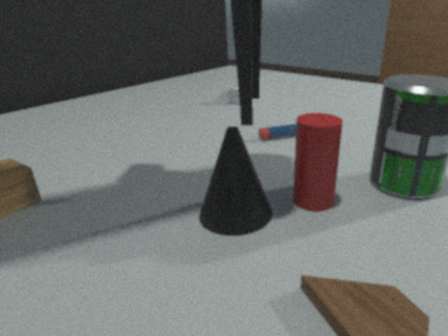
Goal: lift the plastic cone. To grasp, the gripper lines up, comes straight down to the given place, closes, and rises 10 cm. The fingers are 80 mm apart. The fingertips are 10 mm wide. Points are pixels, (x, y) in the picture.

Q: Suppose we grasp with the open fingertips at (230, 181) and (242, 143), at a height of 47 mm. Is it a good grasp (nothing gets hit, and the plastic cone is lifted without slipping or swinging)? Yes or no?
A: Yes
